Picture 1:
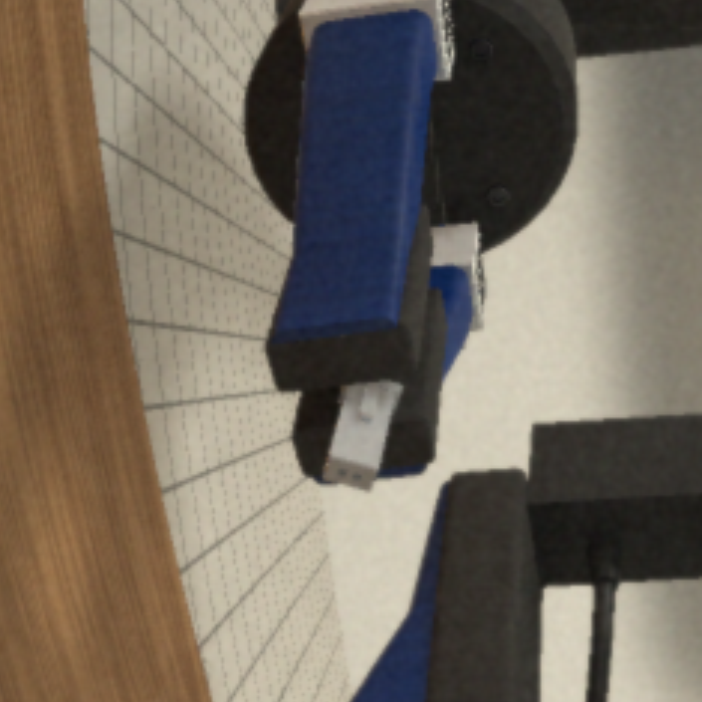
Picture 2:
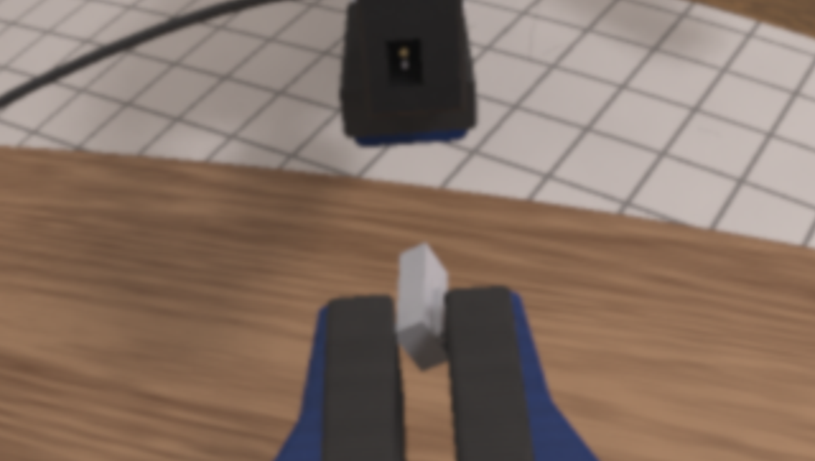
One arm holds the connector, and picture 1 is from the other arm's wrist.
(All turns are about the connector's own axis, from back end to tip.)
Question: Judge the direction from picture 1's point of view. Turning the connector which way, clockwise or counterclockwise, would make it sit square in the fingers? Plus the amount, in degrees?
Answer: counterclockwise, 25.9°
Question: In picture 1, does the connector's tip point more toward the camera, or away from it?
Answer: toward
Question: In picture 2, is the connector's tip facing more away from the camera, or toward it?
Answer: away
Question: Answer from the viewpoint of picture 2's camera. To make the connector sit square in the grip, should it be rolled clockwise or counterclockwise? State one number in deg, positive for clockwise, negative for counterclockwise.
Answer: +25.9
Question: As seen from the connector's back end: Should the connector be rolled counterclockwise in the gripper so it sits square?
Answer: no
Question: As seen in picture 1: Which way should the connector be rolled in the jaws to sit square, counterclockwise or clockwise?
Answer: counterclockwise
